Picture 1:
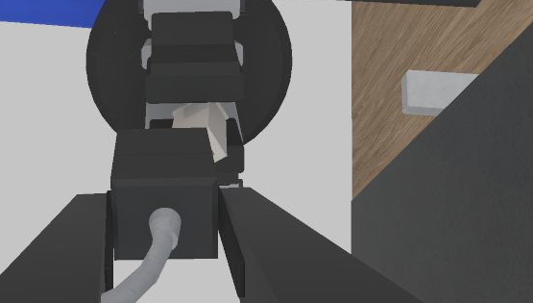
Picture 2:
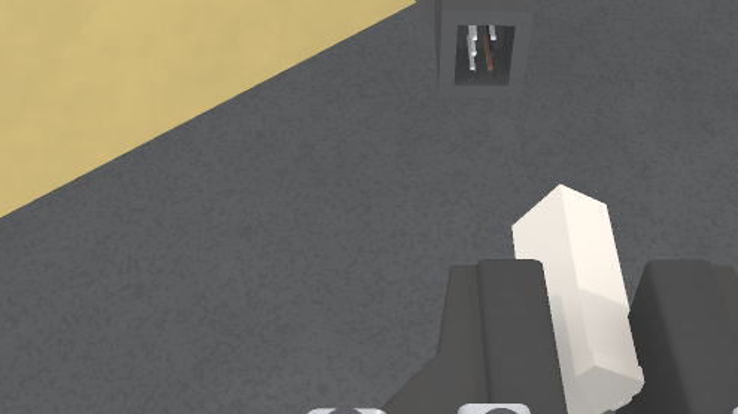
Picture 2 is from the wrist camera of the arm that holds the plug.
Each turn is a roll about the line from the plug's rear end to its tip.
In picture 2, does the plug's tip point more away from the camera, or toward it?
away
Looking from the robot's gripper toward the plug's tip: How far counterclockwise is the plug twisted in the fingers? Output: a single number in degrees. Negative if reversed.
-30.8
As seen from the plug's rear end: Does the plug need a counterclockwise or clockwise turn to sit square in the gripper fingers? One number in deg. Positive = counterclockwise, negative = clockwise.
30.8
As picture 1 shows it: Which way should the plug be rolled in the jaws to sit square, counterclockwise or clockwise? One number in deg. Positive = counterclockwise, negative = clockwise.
-30.8
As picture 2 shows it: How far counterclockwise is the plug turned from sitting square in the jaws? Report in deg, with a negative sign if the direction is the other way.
-30.8
